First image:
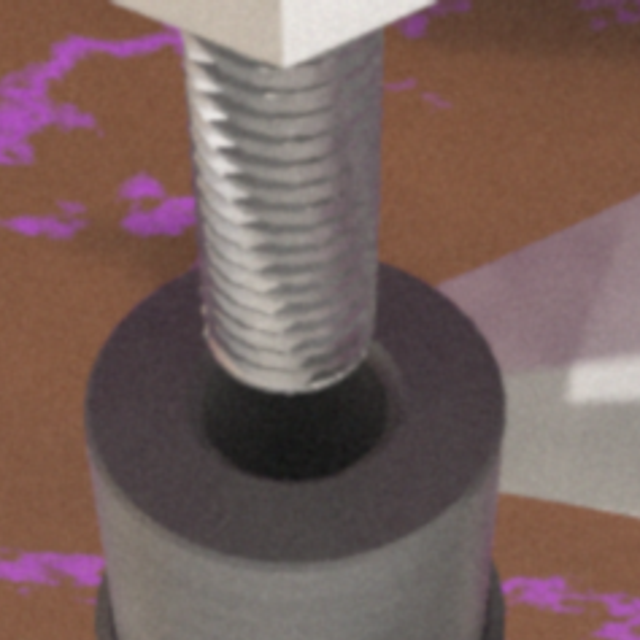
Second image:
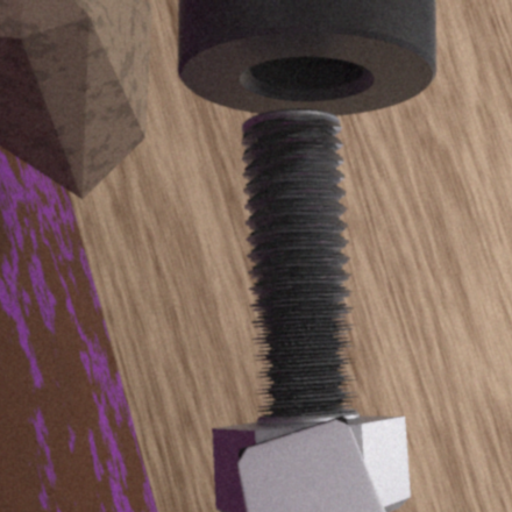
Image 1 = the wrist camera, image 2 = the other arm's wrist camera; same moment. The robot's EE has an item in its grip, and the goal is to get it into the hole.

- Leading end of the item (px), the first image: x=290, y=328
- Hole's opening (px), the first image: x=294, y=396
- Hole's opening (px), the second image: x=307, y=80
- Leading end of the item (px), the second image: x=290, y=122
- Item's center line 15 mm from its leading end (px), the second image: x=299, y=276
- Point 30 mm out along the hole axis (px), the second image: x=307, y=392
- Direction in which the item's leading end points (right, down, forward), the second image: [-0.06, -0.99, 0.11]
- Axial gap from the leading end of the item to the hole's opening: 4 mm
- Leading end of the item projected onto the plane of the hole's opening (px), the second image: x=290, y=81
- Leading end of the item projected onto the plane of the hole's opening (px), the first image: x=291, y=376
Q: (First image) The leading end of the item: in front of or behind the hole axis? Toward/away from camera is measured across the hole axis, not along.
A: Behind
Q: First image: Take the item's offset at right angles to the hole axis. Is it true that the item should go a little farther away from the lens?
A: No
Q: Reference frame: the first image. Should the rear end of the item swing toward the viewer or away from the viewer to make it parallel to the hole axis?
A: Away
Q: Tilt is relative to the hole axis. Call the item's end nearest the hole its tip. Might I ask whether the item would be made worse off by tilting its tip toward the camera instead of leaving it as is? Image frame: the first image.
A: No
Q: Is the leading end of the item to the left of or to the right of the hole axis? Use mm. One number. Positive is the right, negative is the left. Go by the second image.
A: -2
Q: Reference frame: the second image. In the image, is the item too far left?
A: Yes
